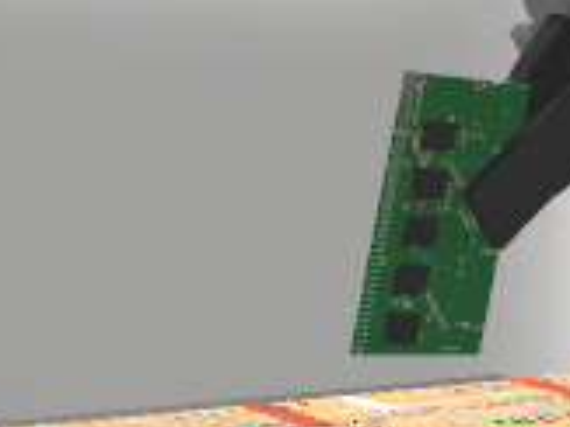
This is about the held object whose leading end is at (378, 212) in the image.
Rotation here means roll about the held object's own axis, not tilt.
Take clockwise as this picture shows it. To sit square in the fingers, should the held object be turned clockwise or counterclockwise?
counterclockwise
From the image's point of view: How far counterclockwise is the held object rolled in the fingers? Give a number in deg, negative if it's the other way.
-9
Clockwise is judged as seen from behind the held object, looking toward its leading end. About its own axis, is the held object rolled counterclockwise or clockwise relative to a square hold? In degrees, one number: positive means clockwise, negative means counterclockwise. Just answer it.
-9
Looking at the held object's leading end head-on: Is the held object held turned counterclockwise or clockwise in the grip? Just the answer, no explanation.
clockwise
